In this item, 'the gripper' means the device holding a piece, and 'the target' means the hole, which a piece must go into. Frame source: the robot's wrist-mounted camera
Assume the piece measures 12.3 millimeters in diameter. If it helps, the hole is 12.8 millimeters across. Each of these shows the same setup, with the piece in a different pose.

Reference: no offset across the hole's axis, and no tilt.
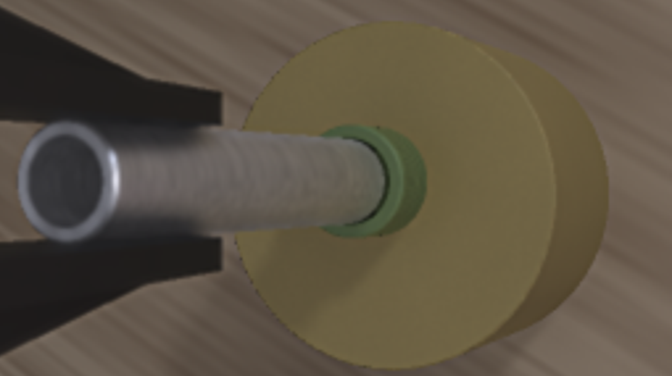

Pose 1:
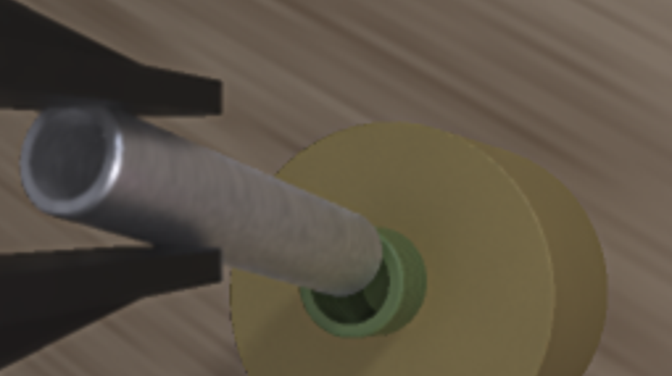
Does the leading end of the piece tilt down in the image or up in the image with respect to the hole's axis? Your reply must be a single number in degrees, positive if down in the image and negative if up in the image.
7

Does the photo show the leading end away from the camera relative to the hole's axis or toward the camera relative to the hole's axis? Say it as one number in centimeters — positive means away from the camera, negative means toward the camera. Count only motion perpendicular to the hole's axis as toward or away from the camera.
0.0

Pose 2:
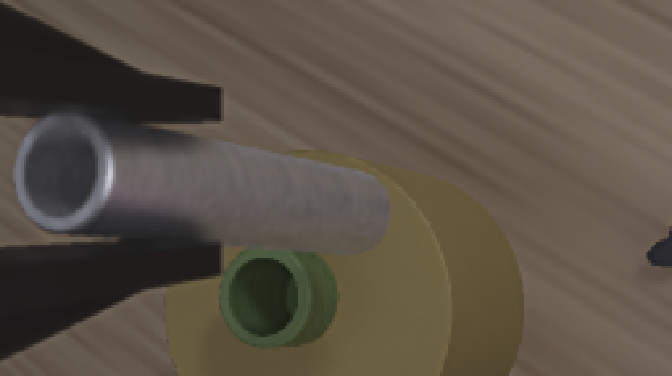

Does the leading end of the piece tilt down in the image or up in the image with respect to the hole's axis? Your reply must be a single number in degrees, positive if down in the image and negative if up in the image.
0

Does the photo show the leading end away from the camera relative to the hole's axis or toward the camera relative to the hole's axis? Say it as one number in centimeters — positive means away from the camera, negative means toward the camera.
-2.1

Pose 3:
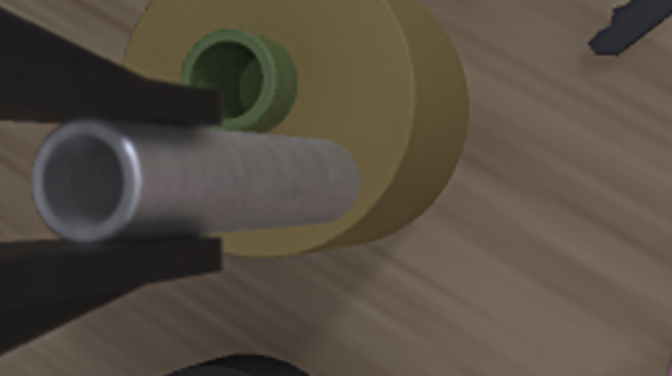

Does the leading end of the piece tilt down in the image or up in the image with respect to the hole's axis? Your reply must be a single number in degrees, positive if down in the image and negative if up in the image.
0

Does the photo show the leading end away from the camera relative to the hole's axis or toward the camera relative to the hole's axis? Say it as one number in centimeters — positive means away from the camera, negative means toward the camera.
-2.1

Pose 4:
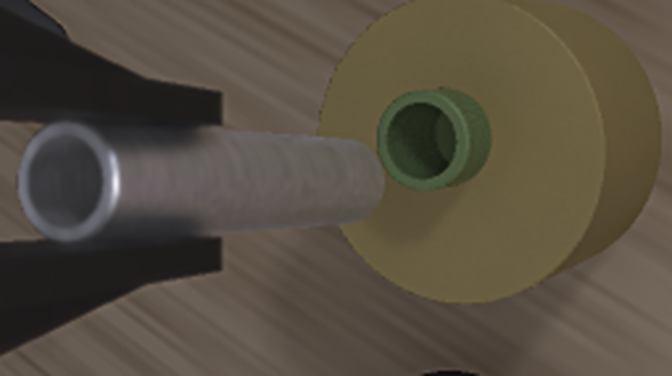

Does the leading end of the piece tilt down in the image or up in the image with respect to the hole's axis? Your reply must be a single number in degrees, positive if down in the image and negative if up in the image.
4

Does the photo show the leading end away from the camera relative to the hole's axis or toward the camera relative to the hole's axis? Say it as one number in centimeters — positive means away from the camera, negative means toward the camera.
0.0

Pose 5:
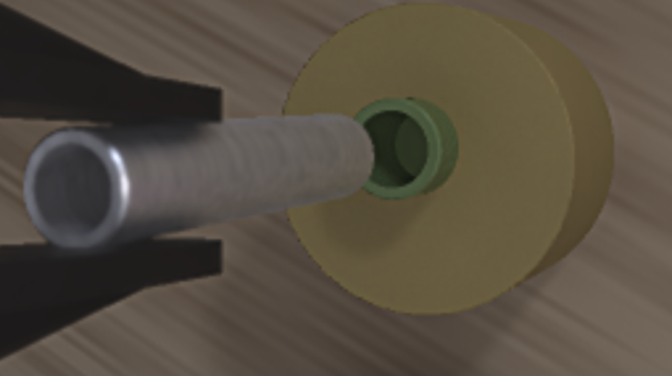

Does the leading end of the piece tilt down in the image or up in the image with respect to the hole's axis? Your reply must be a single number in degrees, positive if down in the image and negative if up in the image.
0

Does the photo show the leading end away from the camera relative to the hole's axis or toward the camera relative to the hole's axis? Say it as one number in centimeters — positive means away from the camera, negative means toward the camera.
0.0

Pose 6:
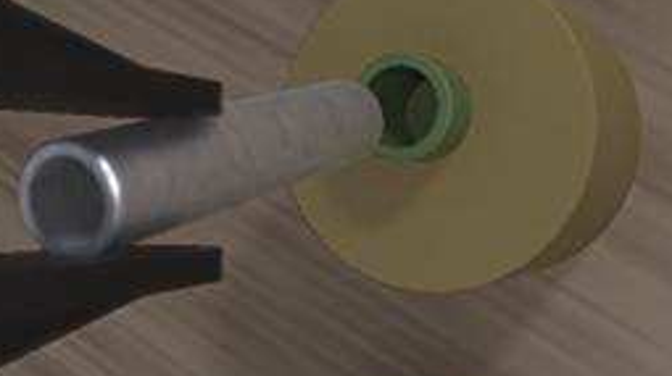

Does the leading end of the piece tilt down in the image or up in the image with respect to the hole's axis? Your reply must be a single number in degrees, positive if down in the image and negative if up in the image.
-9

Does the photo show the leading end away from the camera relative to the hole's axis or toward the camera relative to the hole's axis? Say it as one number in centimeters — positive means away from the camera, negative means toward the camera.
0.4

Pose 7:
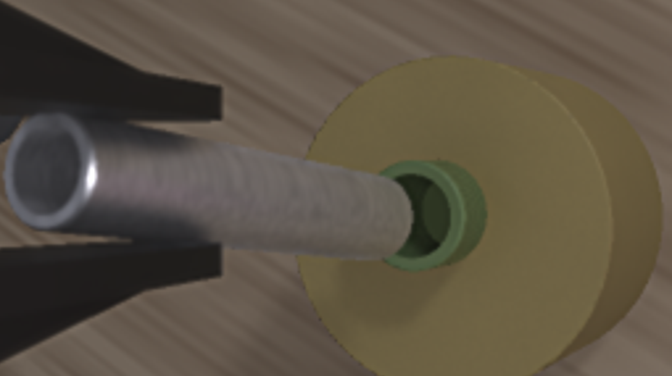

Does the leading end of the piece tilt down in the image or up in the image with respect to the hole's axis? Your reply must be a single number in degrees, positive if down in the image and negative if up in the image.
7

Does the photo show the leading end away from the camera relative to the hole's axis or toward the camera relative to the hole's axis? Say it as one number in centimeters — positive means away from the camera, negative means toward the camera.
0.2
